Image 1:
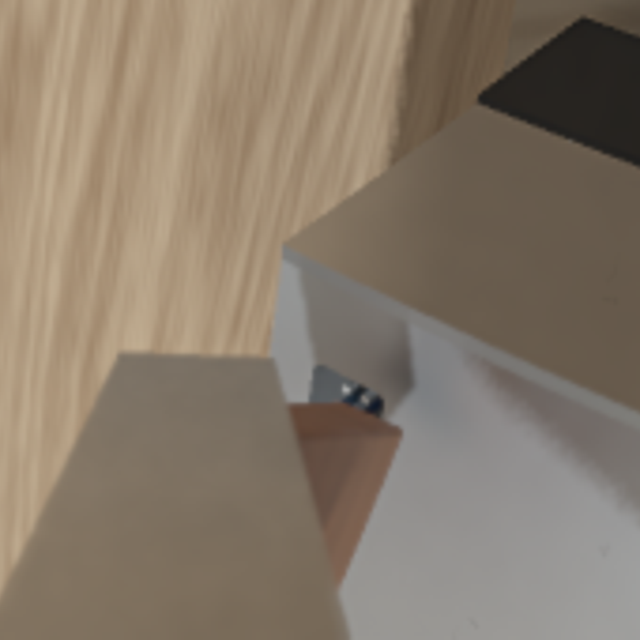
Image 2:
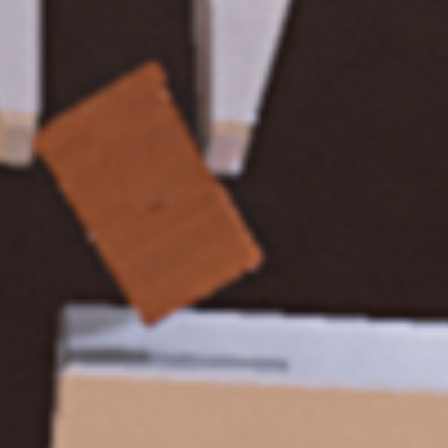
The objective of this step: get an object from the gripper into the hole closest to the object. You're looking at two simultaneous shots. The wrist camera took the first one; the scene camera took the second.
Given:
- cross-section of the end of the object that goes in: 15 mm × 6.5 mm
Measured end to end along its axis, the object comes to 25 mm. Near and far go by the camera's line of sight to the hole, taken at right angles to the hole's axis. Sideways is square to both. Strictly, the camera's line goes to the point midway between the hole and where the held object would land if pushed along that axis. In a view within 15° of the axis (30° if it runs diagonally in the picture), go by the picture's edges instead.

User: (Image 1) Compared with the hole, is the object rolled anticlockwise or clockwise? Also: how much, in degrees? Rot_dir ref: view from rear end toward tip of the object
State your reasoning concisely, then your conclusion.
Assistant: Across its tip, its midline runs from (305, 577) to (372, 414)
Matched to the hole, that would run from (299, 574) to (378, 417)
So it's rolled about 4° anticlockwise
Answer: 4 deg anticlockwise
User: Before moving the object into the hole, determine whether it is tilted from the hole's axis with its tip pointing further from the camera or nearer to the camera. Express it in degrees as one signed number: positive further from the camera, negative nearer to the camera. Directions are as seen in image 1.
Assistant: 30
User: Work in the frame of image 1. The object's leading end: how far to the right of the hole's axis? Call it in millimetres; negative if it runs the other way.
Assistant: 3.3
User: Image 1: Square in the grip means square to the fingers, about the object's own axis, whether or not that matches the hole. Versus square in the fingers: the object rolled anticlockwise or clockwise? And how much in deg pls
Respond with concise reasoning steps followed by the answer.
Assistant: Across its tip, its midline runs from (305, 577) to (372, 414)
Square in the fingers, that would run from (306, 577) to (371, 414)
So it's rolled about 1° clockwise
Answer: 1 deg clockwise
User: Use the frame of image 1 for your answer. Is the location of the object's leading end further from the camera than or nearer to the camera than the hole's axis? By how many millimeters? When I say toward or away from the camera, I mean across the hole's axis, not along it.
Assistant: 3.7 mm nearer
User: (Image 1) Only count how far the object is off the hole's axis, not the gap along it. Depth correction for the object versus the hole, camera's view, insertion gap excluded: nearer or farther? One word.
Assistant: farther
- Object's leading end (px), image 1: (338, 497)
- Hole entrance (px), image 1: (338, 445)
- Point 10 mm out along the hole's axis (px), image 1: (267, 506)
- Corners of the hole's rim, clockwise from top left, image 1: (314, 360), (385, 397), (360, 524), (294, 487)
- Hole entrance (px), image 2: (217, 361)
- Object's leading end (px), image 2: (202, 292)
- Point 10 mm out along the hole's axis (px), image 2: (222, 271)
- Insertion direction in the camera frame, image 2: [-0.06, 1.00, 0.02]
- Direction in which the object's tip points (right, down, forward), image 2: [0.50, 0.87, 0.07]
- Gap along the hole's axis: 6.9 mm
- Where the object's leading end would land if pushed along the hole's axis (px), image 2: (198, 353)
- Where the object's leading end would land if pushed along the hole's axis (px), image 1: (385, 453)
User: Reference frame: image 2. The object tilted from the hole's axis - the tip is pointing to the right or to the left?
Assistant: Right
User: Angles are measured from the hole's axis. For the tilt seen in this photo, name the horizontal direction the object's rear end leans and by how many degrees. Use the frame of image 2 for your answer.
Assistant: Left, 33°
